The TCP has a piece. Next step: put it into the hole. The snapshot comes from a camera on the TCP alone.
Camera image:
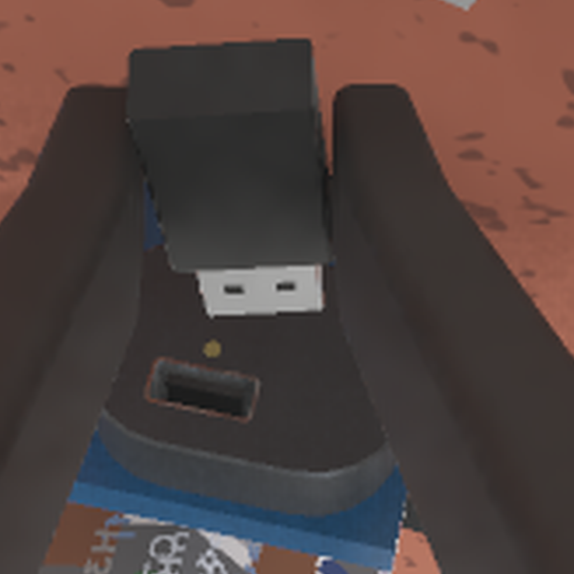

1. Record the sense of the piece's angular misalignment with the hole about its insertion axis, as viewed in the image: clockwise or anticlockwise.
anticlockwise
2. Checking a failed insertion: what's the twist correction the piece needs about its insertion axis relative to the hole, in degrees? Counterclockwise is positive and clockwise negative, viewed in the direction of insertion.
-13°
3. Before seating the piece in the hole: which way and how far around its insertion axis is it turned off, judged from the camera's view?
counterclockwise 13°
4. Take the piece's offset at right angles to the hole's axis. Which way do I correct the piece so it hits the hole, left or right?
left
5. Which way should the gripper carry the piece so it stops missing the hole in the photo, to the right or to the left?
It should carry it to the left.
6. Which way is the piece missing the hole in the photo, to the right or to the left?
It's missing it to the right.
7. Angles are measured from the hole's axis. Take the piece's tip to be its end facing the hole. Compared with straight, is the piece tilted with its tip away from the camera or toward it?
It's tilted with its tip toward the camera.
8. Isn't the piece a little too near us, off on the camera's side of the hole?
Yes
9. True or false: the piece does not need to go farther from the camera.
False
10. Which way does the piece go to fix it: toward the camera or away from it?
Away from the camera, 4.5 mm.
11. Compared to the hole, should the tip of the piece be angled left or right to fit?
Left.
